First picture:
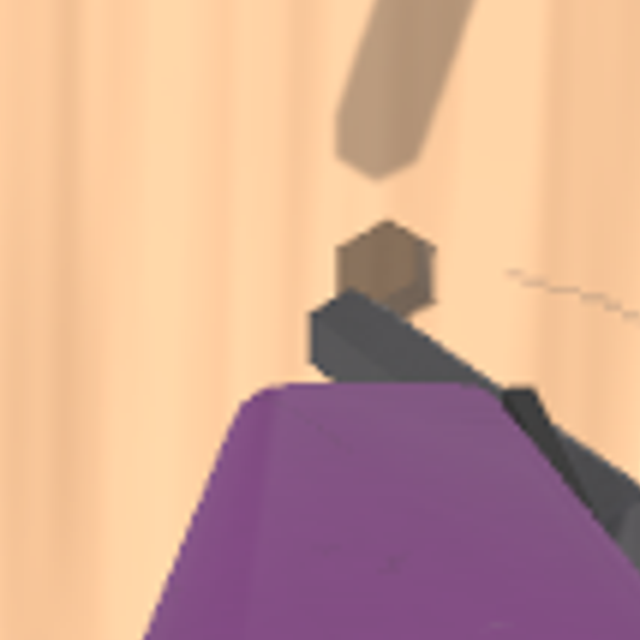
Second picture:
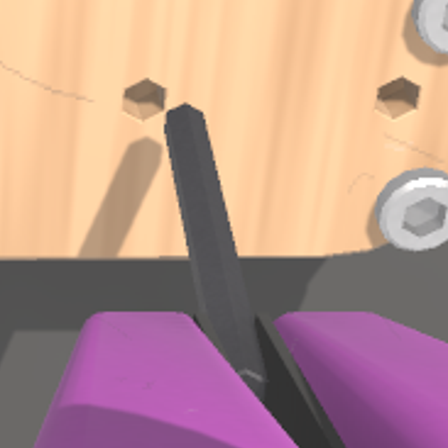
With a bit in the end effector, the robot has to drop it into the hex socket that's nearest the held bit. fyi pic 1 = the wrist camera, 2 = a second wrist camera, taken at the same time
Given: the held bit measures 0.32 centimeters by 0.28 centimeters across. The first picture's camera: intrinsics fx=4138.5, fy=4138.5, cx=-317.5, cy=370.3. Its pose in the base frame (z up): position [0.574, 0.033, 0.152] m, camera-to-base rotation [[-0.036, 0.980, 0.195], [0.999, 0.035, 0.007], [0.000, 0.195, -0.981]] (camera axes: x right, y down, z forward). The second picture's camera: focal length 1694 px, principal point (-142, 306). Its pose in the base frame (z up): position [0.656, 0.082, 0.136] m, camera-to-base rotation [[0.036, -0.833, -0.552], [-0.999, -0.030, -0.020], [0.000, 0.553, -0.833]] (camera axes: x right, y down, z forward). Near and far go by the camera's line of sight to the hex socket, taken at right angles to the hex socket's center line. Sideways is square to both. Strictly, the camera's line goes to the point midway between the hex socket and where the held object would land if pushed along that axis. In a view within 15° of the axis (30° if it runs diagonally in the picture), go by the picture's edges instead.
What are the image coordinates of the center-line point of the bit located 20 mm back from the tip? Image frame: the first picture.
(503, 453)
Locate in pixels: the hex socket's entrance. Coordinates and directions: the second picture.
(144, 101)
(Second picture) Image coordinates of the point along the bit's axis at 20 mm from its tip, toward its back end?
(215, 267)
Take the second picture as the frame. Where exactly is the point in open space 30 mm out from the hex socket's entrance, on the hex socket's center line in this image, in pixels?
(211, 314)
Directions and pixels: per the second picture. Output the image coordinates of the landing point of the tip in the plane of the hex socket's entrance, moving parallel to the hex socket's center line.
(172, 88)
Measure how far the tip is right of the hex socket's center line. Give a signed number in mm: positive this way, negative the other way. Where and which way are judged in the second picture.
+2
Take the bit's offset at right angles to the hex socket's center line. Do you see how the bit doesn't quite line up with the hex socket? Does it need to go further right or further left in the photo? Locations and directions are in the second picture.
It needs to go further left.
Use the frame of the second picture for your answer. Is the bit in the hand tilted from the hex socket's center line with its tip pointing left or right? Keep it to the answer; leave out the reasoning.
right
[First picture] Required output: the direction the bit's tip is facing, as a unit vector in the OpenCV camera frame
[-0.05, -0.17, 0.98]
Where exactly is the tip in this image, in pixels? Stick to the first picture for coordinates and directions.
(349, 335)
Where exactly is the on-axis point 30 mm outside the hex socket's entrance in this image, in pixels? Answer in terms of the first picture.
(578, 471)
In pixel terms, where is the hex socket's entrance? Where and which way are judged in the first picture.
(387, 273)
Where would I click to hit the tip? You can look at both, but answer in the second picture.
(183, 120)
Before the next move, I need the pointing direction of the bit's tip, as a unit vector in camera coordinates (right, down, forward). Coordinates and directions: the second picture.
[0.05, -0.57, 0.82]
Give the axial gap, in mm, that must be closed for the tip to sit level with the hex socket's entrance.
5 mm
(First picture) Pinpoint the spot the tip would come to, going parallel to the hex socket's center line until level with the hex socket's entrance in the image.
(324, 305)
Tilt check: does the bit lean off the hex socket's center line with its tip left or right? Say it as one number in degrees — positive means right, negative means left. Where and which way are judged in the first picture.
-3.0
